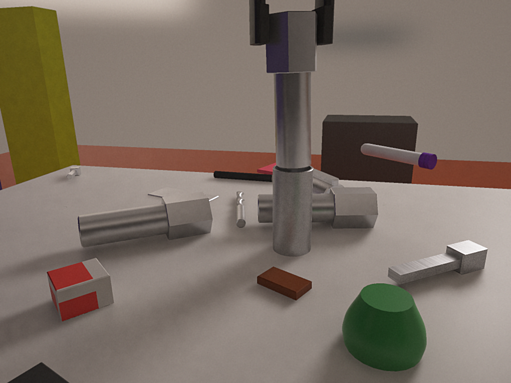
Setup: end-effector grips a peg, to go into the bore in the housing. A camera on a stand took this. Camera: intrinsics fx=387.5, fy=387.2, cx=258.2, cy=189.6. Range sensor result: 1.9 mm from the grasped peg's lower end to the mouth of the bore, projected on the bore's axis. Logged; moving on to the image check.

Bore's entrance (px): (292, 167)
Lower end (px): (293, 165)
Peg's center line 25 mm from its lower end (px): (293, 130)
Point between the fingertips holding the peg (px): (290, 44)
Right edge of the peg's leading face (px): (309, 165)
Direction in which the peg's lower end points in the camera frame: [0.04, 0.95, 0.31]
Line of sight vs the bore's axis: 76 deg
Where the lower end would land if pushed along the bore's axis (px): (293, 167)
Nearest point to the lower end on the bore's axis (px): (292, 165)
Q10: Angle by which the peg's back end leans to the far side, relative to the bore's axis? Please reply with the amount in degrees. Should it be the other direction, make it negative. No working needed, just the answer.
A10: -1
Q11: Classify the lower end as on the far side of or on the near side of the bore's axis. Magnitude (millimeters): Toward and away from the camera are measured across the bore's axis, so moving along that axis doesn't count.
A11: Hard to tell from this view: somewhere between 4.0 mm to the near side and 8.0 mm to the far side. I'd look again from closer, or from another side.
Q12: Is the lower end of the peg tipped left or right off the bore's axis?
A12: Right
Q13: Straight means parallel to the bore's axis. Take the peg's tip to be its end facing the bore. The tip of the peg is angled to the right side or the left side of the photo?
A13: It is angled to the right side.
